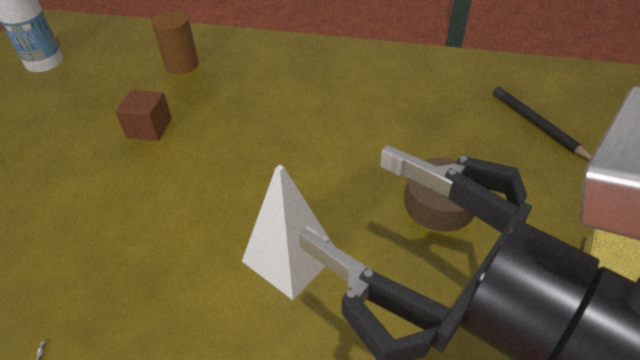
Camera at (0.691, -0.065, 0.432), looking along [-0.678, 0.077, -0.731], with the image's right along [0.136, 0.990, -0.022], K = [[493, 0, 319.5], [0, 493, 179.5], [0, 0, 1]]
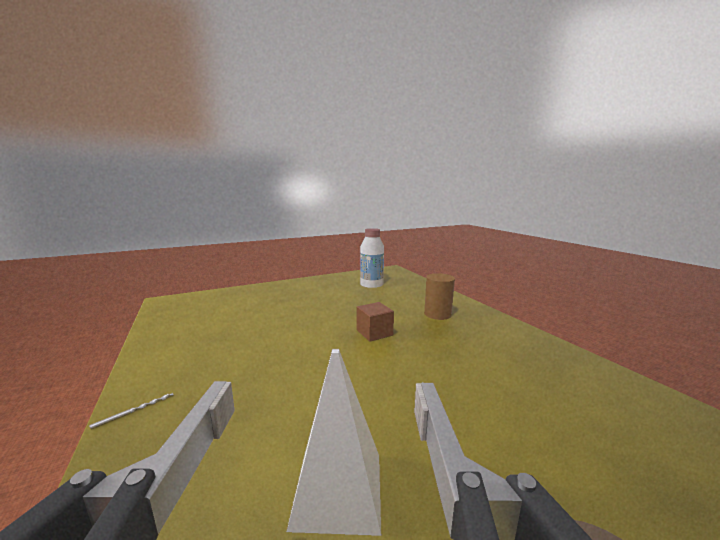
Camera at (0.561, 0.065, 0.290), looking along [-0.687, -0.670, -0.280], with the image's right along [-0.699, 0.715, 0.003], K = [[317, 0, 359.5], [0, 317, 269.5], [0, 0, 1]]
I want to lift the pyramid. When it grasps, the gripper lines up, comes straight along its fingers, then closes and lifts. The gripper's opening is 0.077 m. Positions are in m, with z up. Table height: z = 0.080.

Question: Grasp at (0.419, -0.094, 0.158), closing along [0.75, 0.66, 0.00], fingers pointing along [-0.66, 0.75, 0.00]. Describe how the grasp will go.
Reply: A finger hits the pyramid on the way in.
